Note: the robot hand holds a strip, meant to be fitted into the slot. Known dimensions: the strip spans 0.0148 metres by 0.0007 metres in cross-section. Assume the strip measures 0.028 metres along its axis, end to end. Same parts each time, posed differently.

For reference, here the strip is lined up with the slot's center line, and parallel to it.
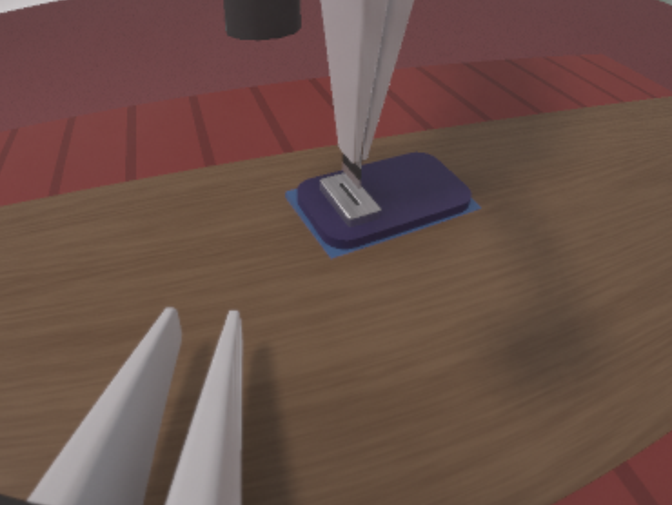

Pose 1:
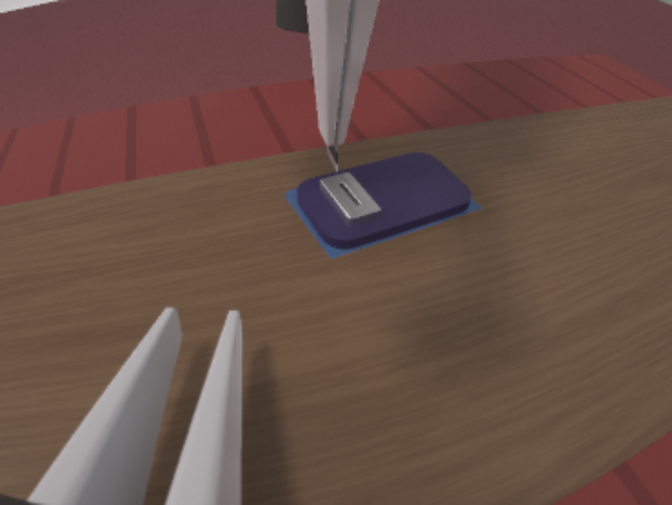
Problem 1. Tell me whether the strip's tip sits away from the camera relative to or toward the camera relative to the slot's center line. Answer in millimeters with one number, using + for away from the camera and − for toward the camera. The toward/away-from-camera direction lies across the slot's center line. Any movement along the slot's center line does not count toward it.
+9

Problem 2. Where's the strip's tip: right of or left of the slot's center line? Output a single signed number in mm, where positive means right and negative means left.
-8

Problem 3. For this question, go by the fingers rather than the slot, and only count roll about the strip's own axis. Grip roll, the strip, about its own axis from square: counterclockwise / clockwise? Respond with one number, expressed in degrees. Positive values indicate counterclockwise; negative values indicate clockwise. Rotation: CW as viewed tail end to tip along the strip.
0

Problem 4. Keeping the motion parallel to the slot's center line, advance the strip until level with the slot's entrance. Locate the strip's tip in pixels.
(331, 180)

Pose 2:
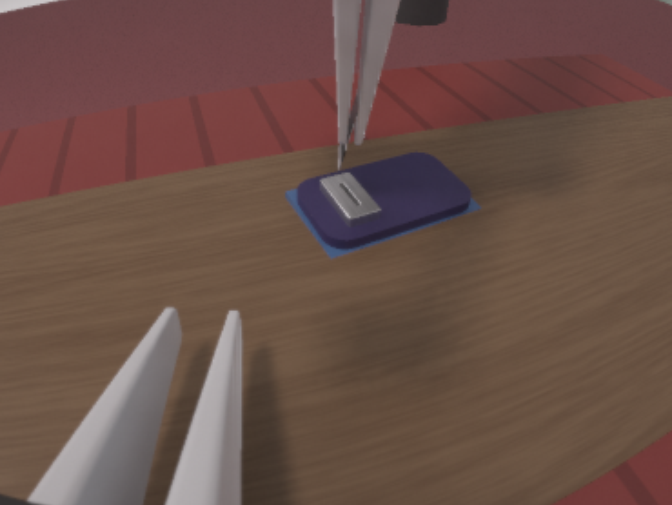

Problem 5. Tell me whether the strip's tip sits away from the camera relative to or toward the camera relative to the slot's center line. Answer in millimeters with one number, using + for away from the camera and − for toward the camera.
+5

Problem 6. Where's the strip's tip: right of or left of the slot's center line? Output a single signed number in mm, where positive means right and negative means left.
-5

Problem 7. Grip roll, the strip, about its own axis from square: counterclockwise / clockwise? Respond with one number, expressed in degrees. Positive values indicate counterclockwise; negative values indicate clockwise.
0

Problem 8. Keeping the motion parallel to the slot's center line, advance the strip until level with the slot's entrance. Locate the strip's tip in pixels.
(337, 185)

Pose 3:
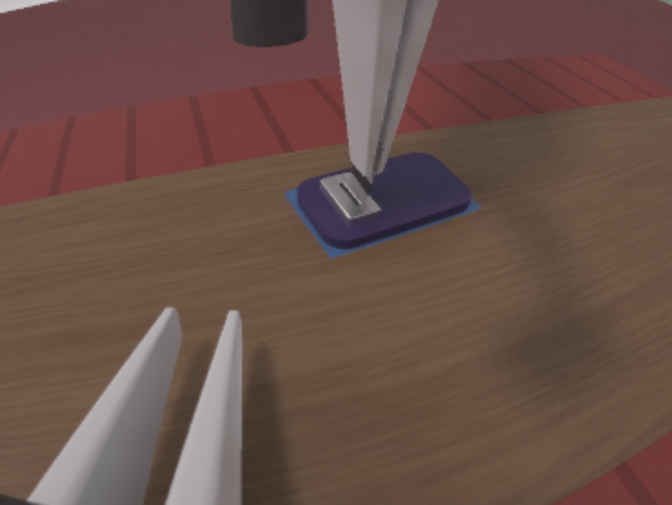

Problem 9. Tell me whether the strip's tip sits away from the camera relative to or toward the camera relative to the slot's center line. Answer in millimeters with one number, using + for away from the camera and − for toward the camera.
+1

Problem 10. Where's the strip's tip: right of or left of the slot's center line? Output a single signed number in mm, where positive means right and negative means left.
+3

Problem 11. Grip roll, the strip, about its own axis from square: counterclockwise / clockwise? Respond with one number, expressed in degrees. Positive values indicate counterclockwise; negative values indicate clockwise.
-1

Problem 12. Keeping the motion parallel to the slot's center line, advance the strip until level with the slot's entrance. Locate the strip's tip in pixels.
(356, 191)

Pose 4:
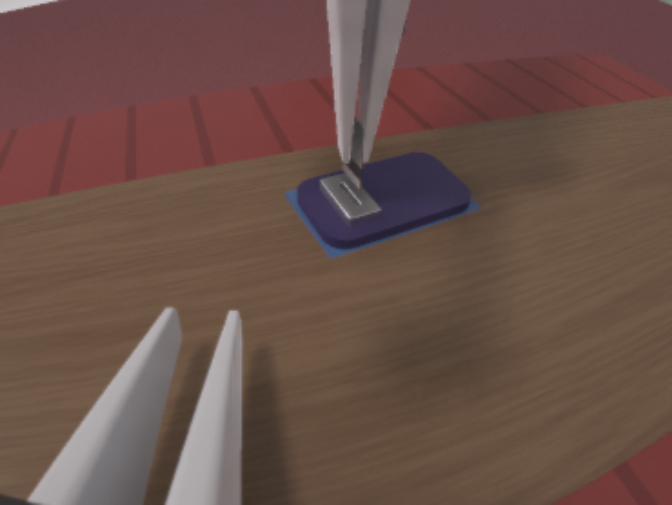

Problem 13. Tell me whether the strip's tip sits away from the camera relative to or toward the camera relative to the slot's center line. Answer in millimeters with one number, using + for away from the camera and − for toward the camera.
-1

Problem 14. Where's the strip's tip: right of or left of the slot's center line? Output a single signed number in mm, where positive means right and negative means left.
0

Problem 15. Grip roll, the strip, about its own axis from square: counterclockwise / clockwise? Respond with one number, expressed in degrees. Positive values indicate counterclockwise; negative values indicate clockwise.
+19

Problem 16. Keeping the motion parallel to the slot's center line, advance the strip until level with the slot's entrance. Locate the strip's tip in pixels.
(350, 194)

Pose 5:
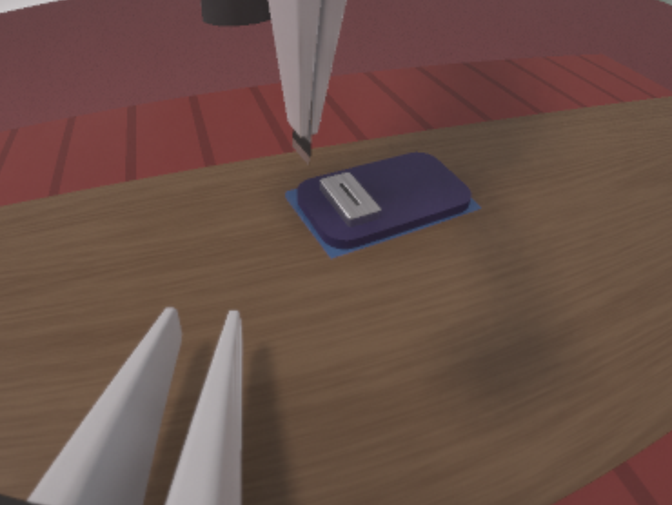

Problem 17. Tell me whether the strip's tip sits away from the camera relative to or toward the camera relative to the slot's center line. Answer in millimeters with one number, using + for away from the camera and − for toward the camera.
-8

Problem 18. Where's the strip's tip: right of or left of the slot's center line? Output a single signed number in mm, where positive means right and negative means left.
-20

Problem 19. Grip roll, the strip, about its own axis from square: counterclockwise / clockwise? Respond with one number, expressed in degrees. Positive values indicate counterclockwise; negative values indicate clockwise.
+2

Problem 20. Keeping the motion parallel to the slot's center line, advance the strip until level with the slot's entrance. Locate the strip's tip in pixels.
(301, 204)

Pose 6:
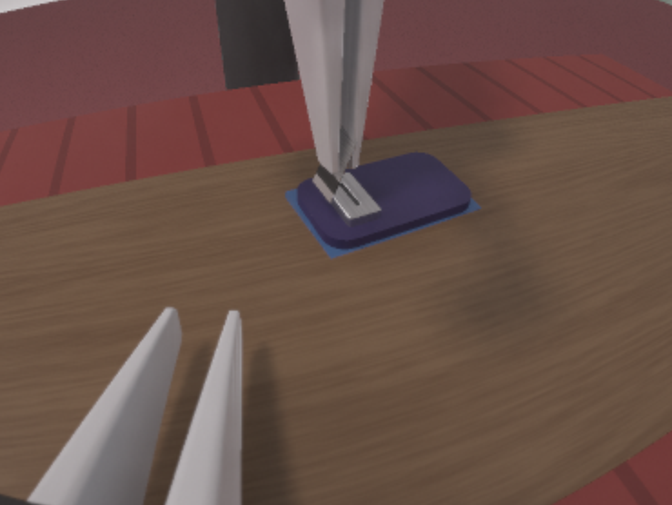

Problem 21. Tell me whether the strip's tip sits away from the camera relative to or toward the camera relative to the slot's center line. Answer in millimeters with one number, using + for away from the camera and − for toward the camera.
-7

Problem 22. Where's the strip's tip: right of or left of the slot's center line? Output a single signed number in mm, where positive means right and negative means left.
-12

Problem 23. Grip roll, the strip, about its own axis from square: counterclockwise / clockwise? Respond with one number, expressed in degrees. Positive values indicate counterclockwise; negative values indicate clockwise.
+3

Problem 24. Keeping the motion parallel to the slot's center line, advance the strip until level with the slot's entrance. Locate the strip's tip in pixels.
(321, 203)

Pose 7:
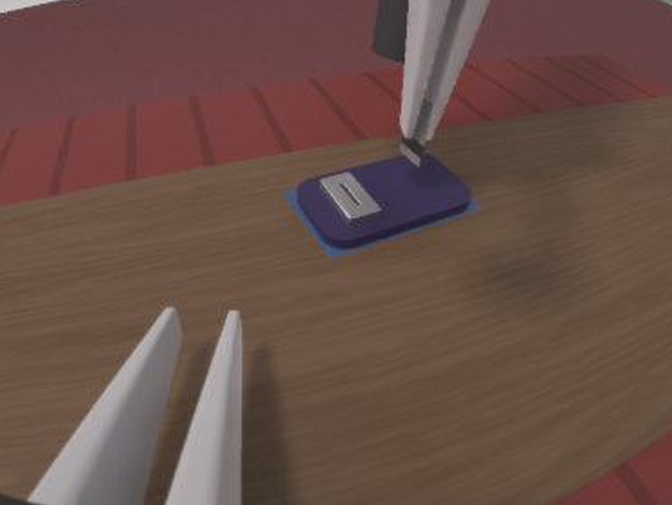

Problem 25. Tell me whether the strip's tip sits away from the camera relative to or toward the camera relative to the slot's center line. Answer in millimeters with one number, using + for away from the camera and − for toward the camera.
+15

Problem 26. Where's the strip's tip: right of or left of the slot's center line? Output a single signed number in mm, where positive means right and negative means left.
+23

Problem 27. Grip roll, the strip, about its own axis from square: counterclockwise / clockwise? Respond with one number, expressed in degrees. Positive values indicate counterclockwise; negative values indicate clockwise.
+23

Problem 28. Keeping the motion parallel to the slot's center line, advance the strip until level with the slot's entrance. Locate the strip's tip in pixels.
(406, 179)
